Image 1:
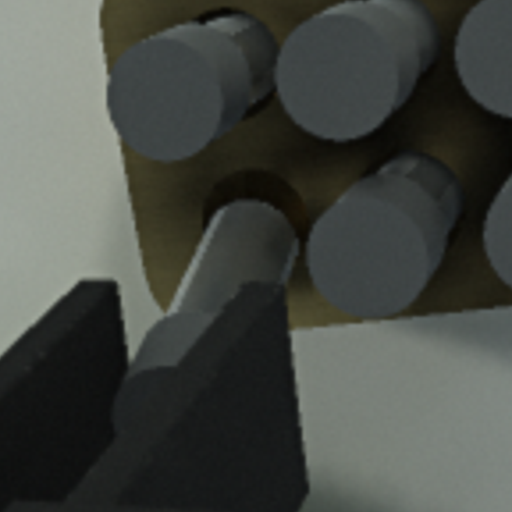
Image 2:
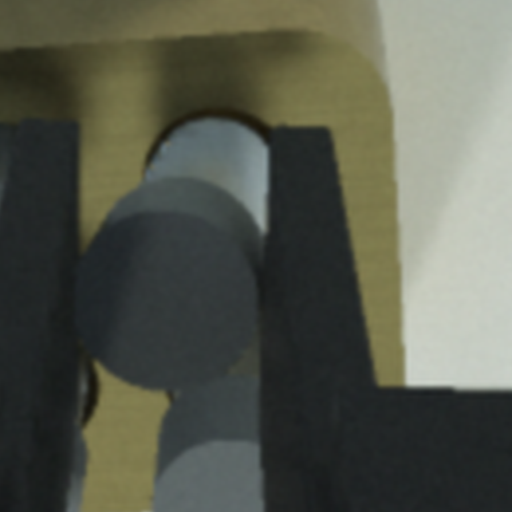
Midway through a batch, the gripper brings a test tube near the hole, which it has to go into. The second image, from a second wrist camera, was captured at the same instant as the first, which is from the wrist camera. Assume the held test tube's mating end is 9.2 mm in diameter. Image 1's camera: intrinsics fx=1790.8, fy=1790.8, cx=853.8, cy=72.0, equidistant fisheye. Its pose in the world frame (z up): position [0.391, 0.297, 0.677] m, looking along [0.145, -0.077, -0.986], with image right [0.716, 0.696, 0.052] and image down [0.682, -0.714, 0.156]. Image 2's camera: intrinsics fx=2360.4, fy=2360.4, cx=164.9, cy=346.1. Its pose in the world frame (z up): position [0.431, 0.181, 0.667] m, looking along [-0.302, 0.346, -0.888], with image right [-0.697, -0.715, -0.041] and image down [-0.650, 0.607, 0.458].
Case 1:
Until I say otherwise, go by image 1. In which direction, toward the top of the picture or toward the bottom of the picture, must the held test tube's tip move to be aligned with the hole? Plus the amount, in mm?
1.0 mm up

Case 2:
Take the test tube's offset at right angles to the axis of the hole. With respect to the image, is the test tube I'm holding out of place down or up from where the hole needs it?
down

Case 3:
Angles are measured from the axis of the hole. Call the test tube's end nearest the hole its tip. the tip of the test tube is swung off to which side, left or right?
left

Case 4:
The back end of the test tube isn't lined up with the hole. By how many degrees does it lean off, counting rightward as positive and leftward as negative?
+3.9°

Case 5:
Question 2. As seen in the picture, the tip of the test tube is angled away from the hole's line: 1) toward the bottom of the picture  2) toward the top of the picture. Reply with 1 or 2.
2

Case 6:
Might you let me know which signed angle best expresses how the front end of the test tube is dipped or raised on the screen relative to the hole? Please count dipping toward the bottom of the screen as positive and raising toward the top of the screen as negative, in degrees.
-11.3°
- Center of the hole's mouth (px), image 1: (255, 224)
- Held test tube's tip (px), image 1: (253, 238)
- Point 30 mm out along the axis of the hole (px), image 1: (161, 308)
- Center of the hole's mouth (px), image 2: (219, 179)
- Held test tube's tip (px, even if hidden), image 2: (214, 178)
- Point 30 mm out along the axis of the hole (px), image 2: (208, 370)
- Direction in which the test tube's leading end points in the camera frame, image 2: [0.10, -0.27, 0.96]
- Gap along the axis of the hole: 2.0 mm
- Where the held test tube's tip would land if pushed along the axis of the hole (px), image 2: (215, 167)
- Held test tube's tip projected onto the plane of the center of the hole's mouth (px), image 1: (259, 233)

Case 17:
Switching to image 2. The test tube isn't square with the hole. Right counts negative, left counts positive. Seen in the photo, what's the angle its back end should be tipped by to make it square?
-4.0°

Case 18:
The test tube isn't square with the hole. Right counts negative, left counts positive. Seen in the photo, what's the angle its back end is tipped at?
4.0°

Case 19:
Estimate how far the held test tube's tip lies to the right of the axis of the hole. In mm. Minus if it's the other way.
-0.3

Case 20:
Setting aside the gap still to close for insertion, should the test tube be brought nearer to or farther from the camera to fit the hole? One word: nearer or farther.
farther

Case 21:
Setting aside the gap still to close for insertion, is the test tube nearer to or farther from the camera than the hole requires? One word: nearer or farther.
nearer
